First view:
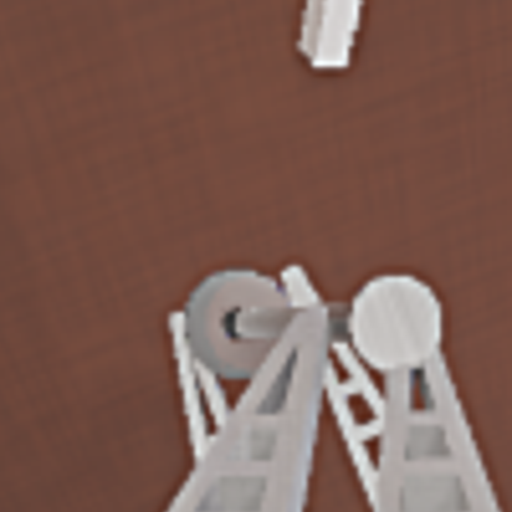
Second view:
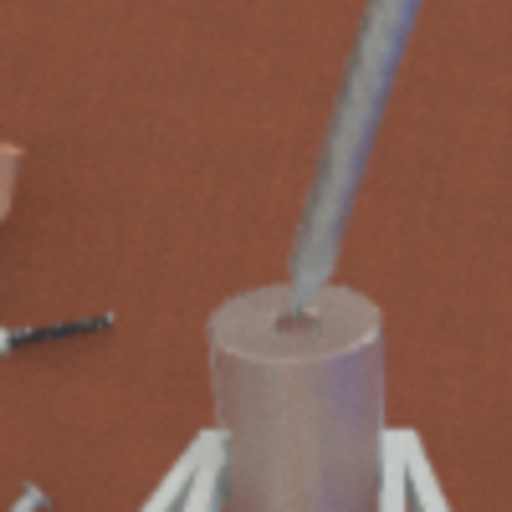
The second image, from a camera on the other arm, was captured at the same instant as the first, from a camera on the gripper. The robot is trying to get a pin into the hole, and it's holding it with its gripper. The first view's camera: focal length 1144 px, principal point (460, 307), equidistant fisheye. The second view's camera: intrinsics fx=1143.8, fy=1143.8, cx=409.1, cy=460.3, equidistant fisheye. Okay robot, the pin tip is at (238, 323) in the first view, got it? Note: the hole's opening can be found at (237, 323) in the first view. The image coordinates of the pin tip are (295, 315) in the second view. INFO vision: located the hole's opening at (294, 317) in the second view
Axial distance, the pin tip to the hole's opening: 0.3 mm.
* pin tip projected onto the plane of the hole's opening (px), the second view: (295, 318)
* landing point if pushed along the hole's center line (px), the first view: (238, 323)
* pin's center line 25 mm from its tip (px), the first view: (275, 323)

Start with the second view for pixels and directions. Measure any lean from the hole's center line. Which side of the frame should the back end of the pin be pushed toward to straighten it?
Left

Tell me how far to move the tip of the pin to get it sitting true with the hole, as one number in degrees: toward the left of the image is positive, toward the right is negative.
-16°
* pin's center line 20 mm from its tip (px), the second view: (342, 164)

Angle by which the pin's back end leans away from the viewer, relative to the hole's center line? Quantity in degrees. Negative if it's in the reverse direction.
-9
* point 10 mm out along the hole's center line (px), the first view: (232, 323)
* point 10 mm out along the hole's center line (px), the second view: (290, 236)

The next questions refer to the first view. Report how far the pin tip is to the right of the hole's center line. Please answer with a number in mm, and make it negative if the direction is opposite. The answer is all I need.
0.1
